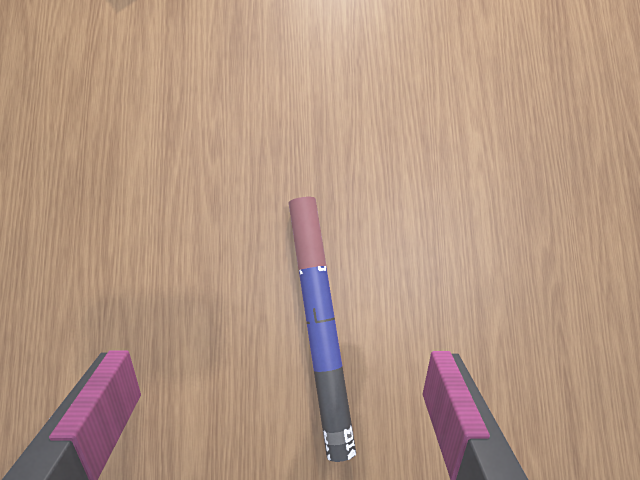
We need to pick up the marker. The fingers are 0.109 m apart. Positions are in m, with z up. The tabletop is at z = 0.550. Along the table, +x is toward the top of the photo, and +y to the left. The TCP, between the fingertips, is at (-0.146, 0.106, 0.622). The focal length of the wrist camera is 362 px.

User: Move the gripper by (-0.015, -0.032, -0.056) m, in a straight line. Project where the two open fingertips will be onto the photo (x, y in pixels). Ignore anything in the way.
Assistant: (246, 379) and (453, 380)

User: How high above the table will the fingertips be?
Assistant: 0.016 m

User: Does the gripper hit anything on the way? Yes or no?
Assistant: No
